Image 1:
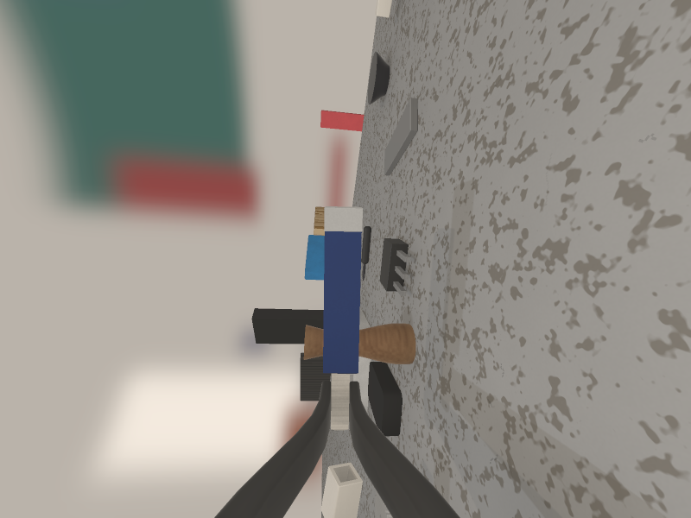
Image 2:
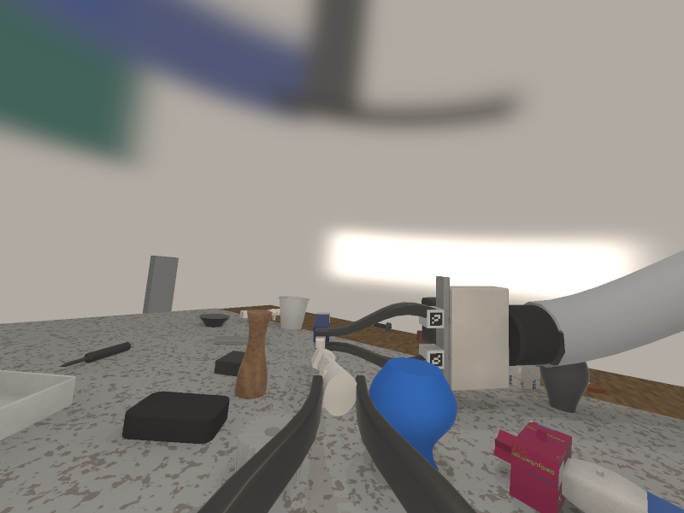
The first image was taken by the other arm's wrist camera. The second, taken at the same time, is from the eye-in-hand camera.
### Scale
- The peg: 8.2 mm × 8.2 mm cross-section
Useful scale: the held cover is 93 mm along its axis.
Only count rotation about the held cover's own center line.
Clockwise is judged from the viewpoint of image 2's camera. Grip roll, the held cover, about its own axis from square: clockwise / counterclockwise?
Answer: clockwise
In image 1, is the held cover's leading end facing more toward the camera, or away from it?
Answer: toward
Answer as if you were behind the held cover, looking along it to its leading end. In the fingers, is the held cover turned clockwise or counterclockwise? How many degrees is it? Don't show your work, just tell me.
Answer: 24° clockwise
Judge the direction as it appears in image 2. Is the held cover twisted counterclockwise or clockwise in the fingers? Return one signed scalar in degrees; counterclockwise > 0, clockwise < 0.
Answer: -24
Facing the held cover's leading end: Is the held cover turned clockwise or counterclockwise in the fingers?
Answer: counterclockwise
